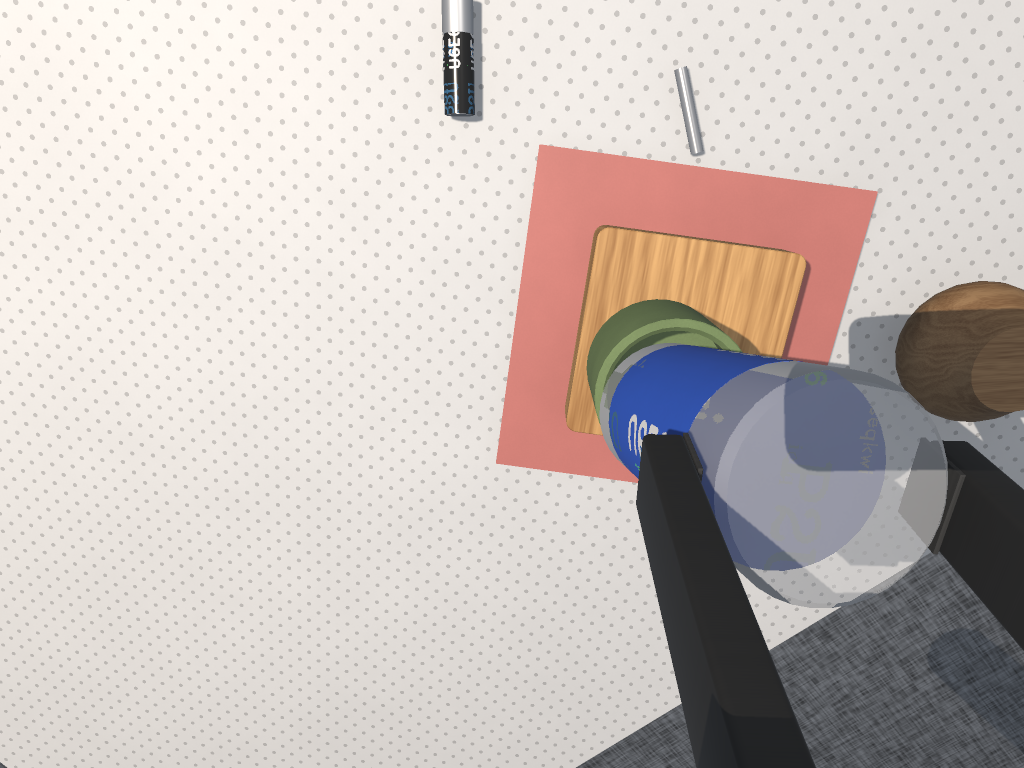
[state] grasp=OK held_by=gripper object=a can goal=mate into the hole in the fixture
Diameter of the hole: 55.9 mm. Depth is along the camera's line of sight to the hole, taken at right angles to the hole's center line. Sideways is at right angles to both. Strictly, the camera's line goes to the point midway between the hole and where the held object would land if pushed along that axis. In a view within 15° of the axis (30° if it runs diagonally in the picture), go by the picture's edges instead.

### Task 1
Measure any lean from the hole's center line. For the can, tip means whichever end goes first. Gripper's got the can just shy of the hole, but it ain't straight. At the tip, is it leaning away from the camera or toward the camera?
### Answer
Away

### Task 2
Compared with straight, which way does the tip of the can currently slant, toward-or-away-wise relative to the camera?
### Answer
Away from the camera

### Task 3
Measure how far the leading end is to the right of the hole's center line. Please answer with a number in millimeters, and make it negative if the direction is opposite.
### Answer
-5.7

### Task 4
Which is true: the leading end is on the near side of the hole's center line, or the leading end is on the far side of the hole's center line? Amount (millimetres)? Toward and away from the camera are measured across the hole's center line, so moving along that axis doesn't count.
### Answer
Near side, 5.2 mm

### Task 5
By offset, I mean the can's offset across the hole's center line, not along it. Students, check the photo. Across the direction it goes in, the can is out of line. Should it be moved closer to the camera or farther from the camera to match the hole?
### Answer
Farther

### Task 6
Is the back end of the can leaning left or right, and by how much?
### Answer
Right, 12°

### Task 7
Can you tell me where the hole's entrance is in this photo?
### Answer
[673, 396]

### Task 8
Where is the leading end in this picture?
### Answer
[665, 411]

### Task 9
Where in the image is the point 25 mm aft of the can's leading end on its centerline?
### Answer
[688, 421]

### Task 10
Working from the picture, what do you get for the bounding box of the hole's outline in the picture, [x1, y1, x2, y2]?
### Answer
[607, 331, 740, 456]

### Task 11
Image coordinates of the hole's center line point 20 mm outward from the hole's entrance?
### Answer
[683, 412]

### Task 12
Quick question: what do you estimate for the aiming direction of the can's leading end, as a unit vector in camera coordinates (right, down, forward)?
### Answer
[-0.09, -0.11, 0.99]

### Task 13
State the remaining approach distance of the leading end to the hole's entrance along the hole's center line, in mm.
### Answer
22.7 mm

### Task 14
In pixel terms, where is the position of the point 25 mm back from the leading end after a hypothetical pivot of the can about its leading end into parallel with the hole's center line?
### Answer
[679, 434]

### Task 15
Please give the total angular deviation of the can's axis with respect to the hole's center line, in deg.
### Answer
13°
